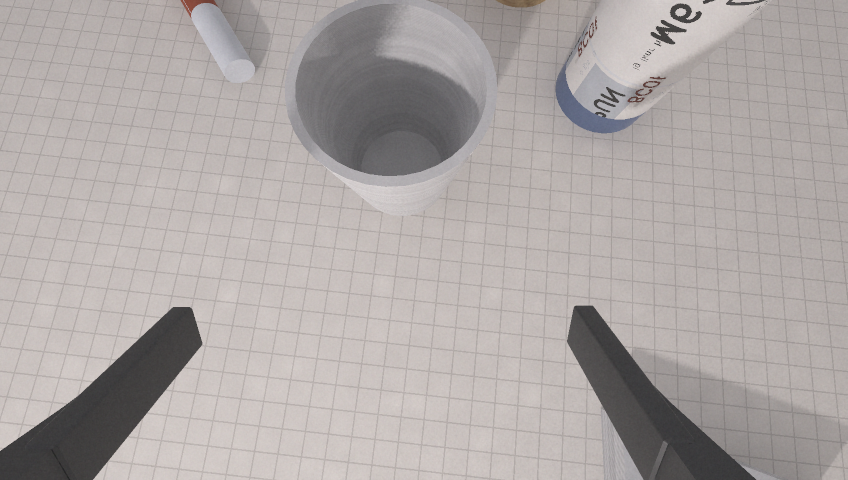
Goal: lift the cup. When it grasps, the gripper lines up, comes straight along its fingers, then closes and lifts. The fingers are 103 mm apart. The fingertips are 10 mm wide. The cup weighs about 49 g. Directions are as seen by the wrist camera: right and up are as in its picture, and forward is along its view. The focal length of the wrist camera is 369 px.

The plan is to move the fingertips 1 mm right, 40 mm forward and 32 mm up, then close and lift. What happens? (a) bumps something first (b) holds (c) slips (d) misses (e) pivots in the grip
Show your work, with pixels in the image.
Open fingertips: (265, 217) and (532, 216)
Their height above the table: 48 mm
Way in: clear.
Between the pads: nothing. They close 2 mm to the side of it.
Answer: d
